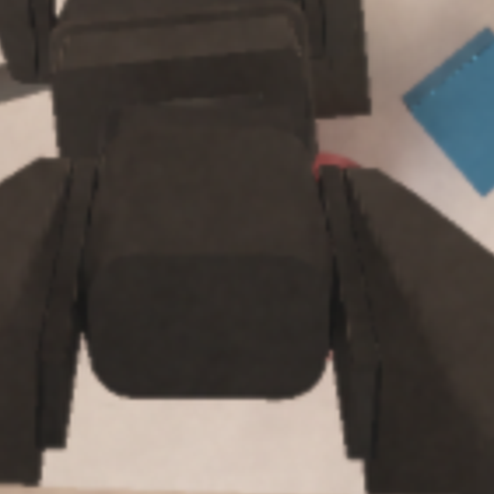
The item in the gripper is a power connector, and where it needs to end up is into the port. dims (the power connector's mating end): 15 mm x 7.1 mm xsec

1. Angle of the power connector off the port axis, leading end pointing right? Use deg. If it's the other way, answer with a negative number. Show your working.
Leading end at [205, 144]
30 mm back along its center line: [207, 254]
If it were straight, that would be at [207, 254]
The difference has a component of 0.0 px right
At about 13.79 px/mm, that's 0.0 / 13.79 = 0.0 mm
Its tail end leans asin(0.0 / 30) = 0° that way
Answer: 0
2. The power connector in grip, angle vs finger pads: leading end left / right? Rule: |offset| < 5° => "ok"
ok
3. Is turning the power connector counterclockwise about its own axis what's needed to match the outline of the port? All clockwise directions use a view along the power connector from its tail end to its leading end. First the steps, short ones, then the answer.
Across its leading end, its midline runs from [122, 144] to [289, 144]
Matched to the port, that would run from [122, 152] to [288, 136]
So it's rolled about 6° clockwise
Answer: Yes
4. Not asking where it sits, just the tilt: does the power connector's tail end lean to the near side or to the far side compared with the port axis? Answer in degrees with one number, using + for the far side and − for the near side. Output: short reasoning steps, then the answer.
Leading end at [205, 144]
30 mm back along its center line: [207, 254]
If it were straight, that would be at [207, 254]
The difference has a component of 0.0 px to the far side
At about 13.26 px/mm, that's 0.0 / 13.26 = 0.0 mm
Its tail end leans asin(0.0 / 30) = 0° that way
Answer: 0
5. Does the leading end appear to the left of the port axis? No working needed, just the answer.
No
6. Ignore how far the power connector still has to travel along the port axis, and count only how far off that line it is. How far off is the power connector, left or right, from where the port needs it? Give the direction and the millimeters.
2.1 mm right
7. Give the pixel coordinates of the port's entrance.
[182, 138]
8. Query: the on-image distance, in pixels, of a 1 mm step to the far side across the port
10.6
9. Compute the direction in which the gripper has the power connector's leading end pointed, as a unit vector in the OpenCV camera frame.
[0.00, -0.15, 0.99]
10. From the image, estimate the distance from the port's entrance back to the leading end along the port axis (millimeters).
2.7
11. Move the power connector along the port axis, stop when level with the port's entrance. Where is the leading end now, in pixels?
[205, 136]
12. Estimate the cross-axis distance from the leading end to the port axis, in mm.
2.1
